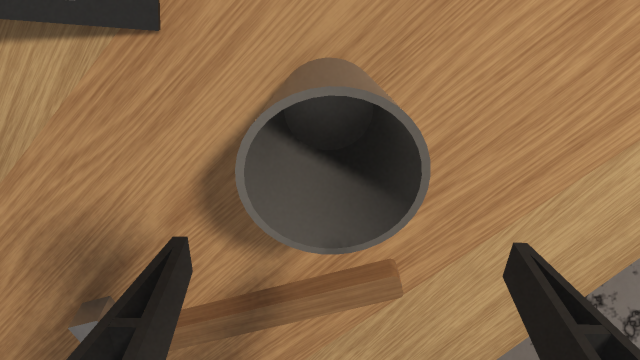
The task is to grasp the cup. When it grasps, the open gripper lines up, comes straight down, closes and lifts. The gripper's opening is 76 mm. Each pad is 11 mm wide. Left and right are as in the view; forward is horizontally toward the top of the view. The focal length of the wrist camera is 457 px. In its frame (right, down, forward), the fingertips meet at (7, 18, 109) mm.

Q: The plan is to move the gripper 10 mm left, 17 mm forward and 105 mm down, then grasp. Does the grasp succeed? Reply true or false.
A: false

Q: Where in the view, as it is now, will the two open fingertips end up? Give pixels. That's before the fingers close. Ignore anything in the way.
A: (220, 55) and (403, 60)

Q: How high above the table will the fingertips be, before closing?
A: 42 mm

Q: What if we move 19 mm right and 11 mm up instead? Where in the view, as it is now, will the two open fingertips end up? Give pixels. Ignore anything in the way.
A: (267, 286) and (612, 292)

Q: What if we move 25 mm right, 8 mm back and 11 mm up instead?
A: (295, 314) and (626, 319)
